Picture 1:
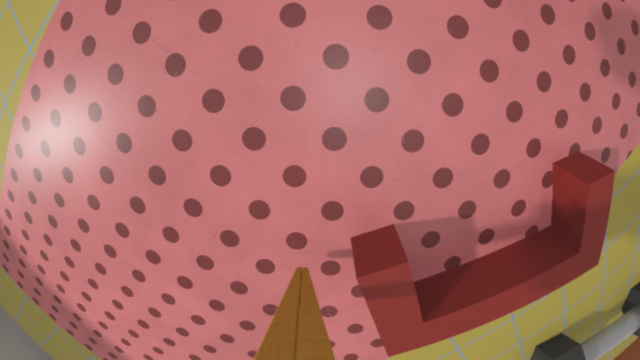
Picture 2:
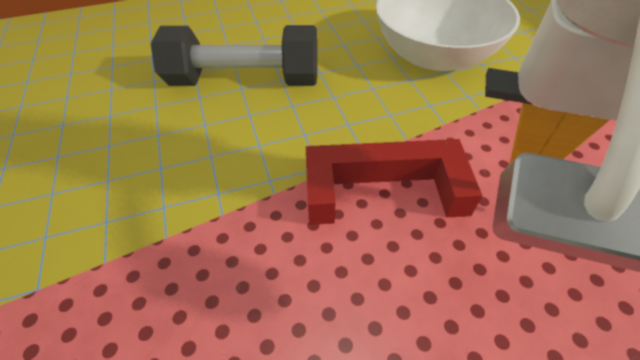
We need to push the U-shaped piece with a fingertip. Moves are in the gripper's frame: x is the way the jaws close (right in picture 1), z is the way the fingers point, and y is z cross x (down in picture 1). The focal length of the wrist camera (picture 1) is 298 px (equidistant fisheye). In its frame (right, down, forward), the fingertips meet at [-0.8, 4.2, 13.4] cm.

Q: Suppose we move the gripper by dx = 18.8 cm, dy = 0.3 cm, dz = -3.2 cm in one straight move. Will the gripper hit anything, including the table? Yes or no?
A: Yes
